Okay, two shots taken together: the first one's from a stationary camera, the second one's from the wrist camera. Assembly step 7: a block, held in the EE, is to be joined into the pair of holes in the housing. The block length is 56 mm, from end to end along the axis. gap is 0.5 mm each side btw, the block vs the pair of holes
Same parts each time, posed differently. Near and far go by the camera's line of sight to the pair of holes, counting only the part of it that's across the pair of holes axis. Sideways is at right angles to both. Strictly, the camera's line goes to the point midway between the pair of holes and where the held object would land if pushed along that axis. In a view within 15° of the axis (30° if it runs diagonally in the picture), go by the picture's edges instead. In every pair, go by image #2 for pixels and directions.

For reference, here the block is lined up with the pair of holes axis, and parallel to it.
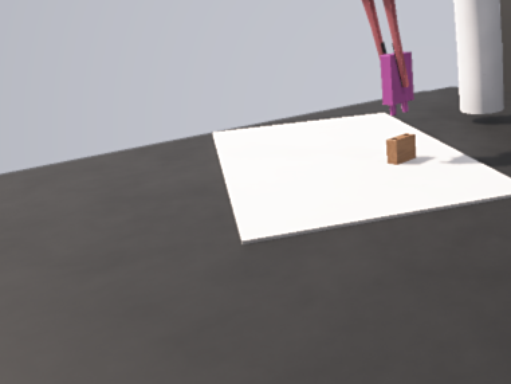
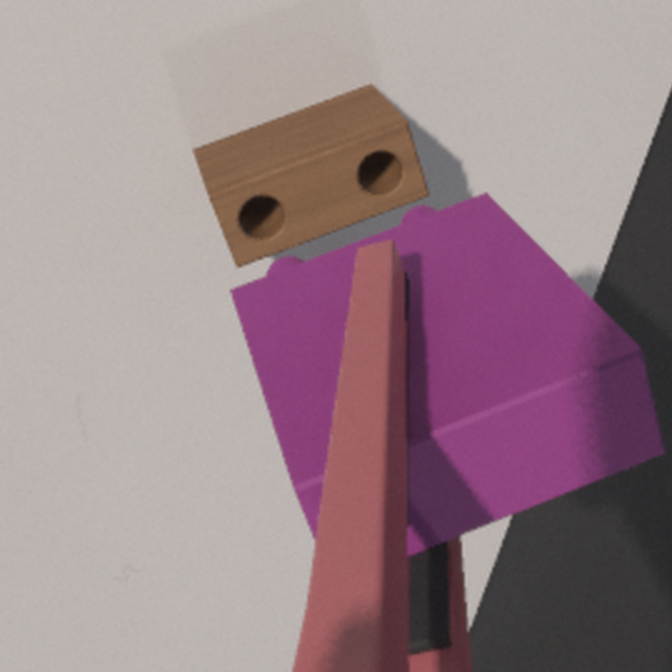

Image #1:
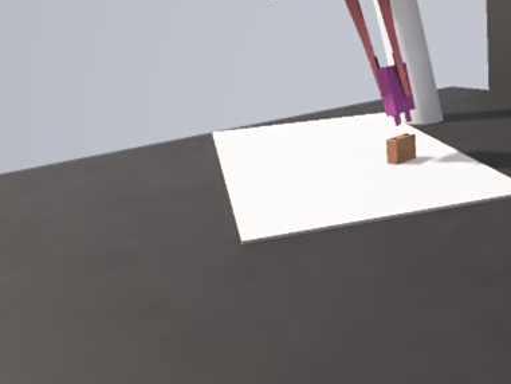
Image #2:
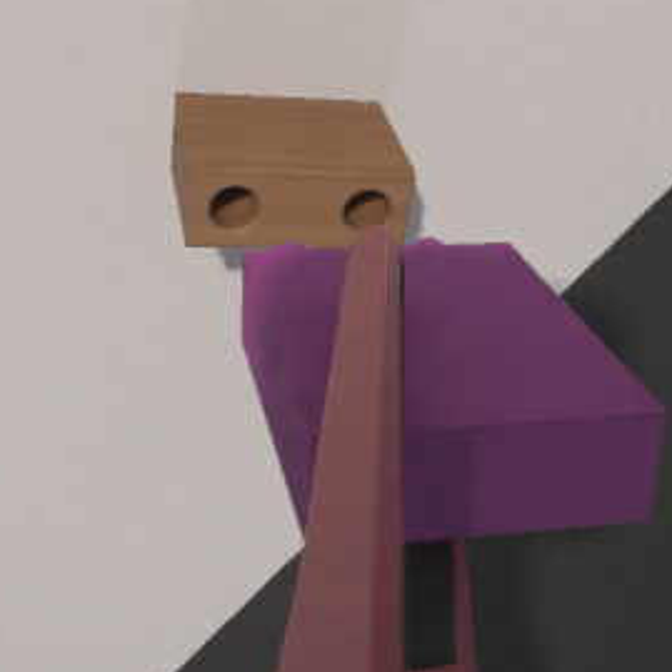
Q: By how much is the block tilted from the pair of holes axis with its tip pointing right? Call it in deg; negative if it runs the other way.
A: -4
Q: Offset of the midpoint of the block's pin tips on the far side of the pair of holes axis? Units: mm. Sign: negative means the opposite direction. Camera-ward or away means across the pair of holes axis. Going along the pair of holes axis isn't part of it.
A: 2.6
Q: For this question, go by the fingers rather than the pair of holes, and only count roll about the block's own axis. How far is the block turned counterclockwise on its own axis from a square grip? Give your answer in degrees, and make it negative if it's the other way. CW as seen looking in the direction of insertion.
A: -20
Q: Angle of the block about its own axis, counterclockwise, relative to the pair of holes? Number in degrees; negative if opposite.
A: 4
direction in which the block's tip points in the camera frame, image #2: [-0.23, -0.39, 0.89]

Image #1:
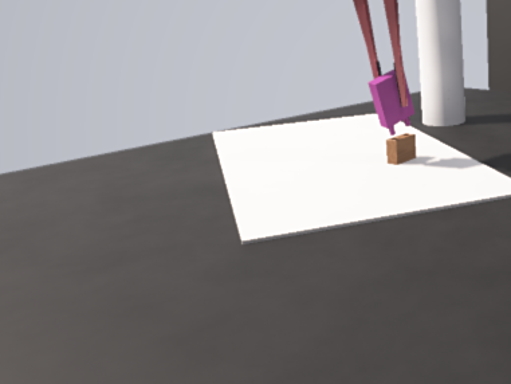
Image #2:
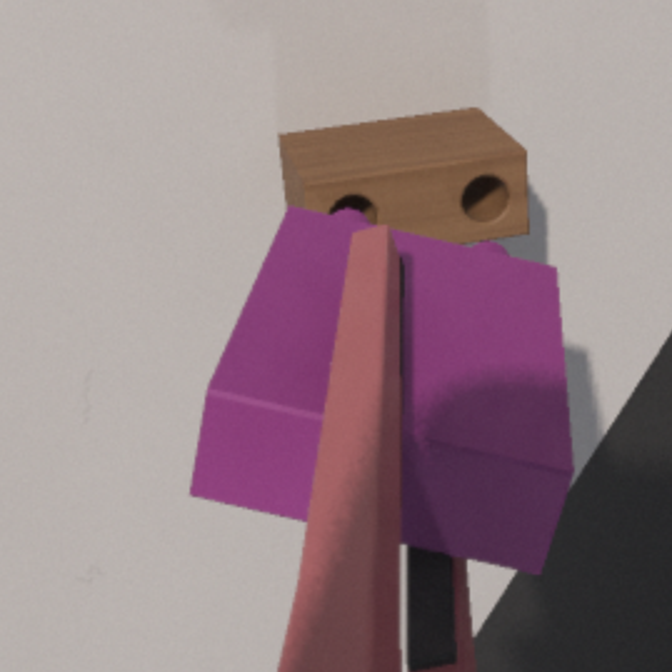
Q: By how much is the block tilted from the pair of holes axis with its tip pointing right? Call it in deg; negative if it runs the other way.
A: 18
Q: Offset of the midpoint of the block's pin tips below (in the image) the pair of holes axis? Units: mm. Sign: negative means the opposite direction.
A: 2.1
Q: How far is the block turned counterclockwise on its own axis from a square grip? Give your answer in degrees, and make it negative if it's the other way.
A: -28
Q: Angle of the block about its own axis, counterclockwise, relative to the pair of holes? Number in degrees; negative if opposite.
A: -16
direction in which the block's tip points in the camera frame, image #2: [0.09, -0.43, 0.90]

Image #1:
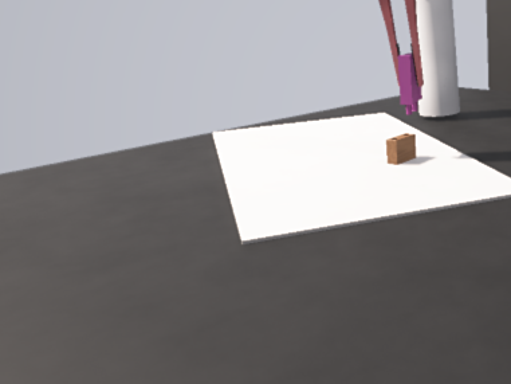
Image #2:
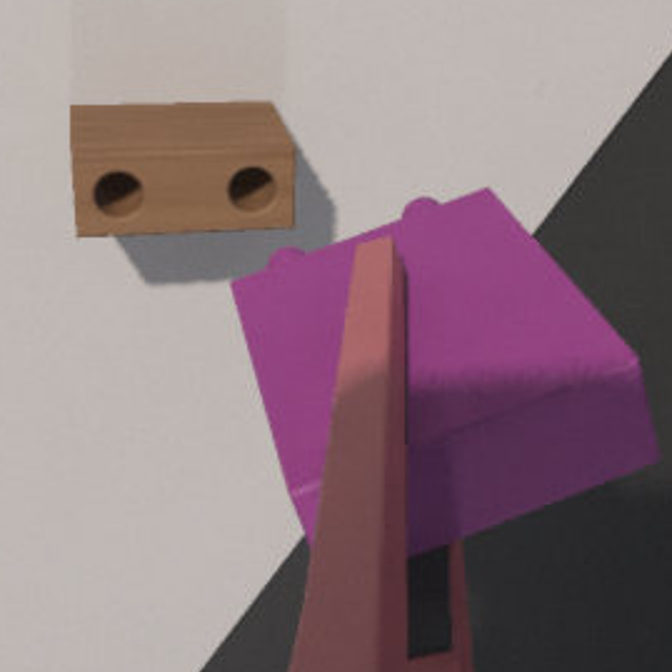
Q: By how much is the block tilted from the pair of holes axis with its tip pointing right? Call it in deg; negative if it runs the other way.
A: 0
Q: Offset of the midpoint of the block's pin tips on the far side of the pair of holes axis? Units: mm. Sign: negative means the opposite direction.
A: 6.9
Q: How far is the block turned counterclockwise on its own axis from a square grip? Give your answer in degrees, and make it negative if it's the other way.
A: 0
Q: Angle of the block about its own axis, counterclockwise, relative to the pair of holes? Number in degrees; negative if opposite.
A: 19
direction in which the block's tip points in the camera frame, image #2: [-0.22, -0.42, 0.88]

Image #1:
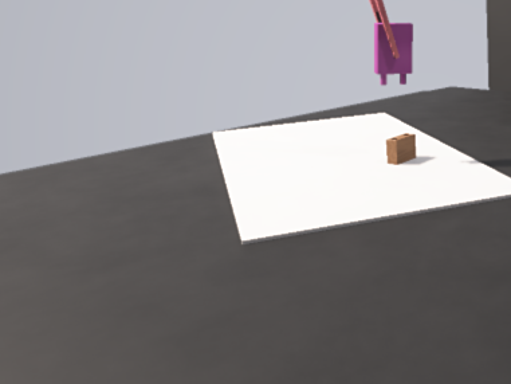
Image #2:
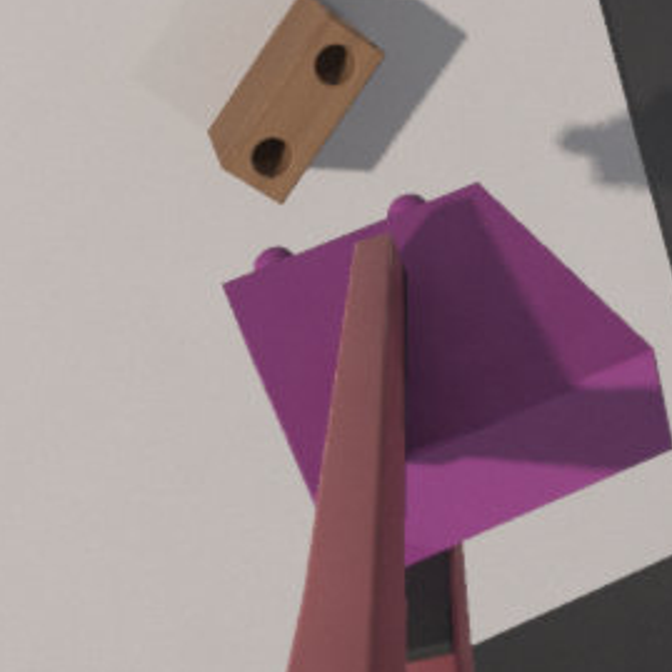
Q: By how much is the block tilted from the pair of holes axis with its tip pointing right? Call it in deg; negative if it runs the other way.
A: -4
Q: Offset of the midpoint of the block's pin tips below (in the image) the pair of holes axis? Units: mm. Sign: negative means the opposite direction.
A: 3.7
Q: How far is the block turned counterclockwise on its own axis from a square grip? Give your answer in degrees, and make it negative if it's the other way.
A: 0
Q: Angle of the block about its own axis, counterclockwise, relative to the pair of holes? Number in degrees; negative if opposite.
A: -37
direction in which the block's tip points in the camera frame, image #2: [-0.29, -0.42, 0.86]
